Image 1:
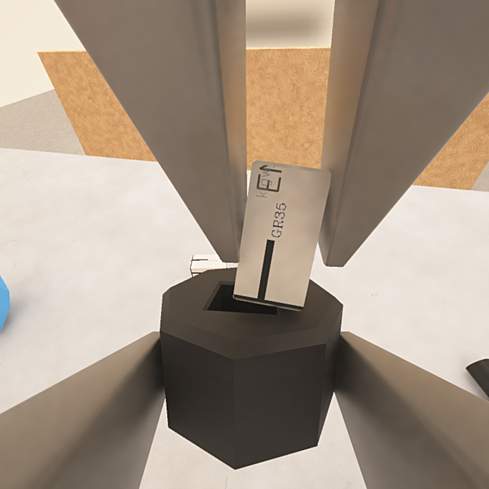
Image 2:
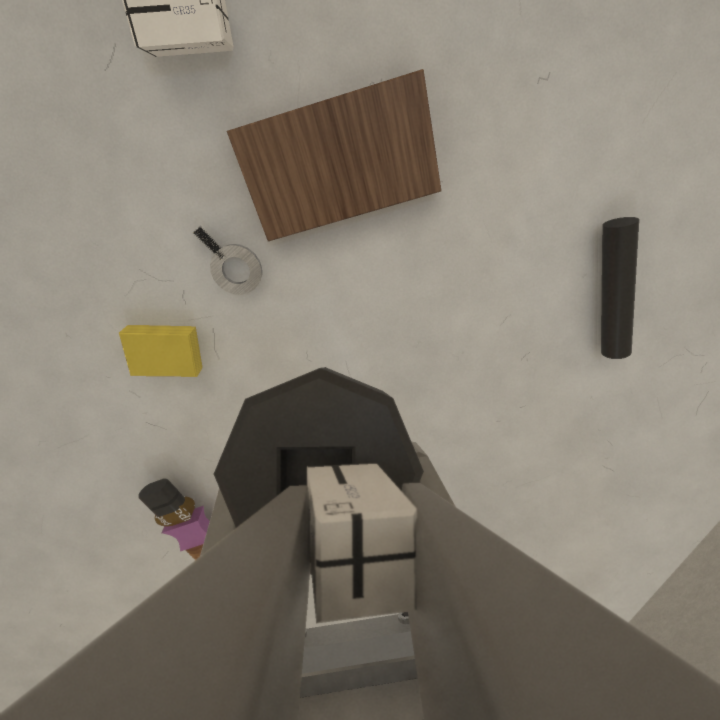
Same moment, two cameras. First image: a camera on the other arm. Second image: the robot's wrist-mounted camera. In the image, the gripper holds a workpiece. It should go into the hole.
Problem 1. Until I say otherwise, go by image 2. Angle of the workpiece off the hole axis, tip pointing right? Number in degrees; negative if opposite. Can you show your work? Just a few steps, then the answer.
Tip at (341, 498)
20 mm back along its center line: (358, 539)
If it were straight, that would be at (340, 541)
The difference has a component of 16.9 px right
At about 6.19 px/mm, that's 16.9 / 6.19 = 2.7 mm
Its tail end leans asin(2.7 / 20) = 8° that way, so its tip points left
Final answer: -8
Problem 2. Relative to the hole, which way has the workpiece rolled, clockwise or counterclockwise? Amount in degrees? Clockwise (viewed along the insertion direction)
1° counterclockwise
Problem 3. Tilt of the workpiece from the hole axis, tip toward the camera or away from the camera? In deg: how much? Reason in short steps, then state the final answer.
Tip at (341, 498)
20 mm back along its center line: (358, 539)
If it were straight, that would be at (340, 541)
The difference has a component of 3.2 px toward the camera
At about 6.25 px/mm, that's 3.2 / 6.25 = 0.5 mm
Its tail end leans asin(0.5 / 20) = 1° that way, so its tip points away from the camera
Final answer: 1° away
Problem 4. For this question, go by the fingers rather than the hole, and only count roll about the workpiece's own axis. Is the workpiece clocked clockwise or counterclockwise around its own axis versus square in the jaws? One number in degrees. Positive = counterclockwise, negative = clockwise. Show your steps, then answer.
Across its tip, its midline runs from (310, 500) to (372, 496)
Square in the fingers, that would run from (310, 500) to (372, 496)
So it's rolled about 0°
Final answer: 0
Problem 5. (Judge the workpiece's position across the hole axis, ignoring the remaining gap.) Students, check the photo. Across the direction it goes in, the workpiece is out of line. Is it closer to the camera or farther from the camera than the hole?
Farther
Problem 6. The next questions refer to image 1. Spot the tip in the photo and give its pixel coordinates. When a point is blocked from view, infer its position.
(268, 292)
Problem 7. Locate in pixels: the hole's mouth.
(245, 295)
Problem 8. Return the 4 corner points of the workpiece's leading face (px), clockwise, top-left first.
(243, 277), (294, 286), (298, 311), (236, 299)
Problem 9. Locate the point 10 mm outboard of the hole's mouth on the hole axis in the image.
(245, 256)
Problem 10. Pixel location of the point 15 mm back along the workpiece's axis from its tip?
(279, 230)
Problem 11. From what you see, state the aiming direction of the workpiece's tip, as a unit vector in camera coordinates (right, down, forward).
[-0.14, 0.96, 0.25]
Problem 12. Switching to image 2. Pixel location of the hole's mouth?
(316, 486)
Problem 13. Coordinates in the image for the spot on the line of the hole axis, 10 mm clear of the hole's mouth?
(312, 502)
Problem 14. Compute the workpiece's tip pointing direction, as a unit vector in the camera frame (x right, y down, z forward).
[-0.18, 0.02, 0.98]
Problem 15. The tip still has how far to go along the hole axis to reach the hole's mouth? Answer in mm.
2.1 mm
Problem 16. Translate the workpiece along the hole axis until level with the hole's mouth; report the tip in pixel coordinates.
(341, 495)
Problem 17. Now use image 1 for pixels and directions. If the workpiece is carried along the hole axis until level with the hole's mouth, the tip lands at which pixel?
(267, 300)
